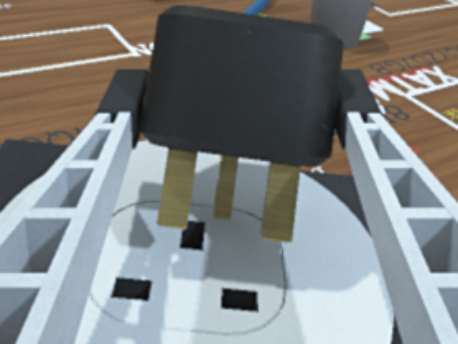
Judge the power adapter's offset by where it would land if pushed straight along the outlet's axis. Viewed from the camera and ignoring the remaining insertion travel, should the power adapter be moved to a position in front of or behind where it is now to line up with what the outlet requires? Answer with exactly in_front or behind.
in_front
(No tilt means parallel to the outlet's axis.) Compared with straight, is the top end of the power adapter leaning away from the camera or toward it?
Away
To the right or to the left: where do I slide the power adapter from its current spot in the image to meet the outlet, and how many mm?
To the left, 6.1 mm
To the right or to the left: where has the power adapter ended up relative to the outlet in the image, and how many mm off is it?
To the right, 6.1 mm
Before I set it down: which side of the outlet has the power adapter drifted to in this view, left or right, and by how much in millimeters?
Right, 6.1 millimeters
